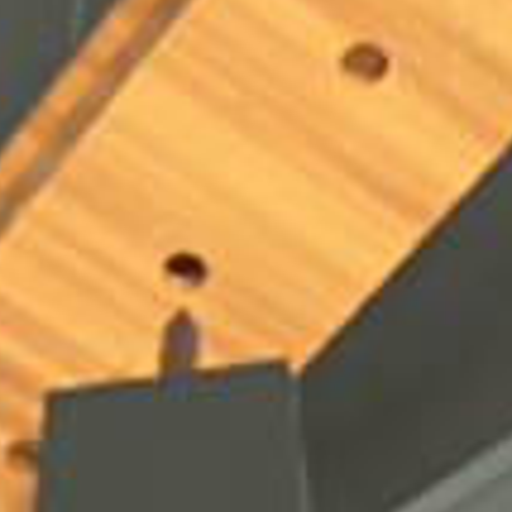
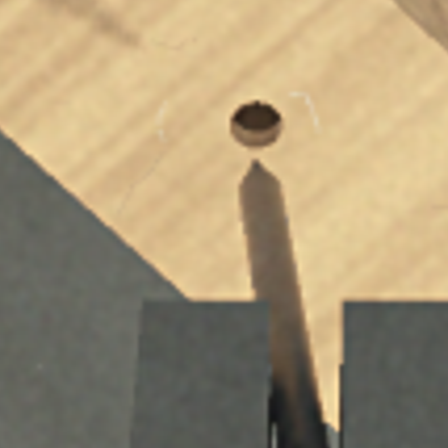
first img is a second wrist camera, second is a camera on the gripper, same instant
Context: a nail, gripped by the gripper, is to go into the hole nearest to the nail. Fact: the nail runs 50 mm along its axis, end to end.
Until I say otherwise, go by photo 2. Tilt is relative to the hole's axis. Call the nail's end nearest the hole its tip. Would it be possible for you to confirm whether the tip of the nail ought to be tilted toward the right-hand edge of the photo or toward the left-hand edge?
It ought to be tilted toward the right-hand edge.
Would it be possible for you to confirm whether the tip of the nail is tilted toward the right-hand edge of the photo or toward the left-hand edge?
It is tilted toward the left-hand edge.
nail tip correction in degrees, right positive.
5
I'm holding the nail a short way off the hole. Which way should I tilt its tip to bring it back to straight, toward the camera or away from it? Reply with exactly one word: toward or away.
toward
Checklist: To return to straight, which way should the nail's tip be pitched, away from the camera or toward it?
The tip should be pitched 2° toward the camera.
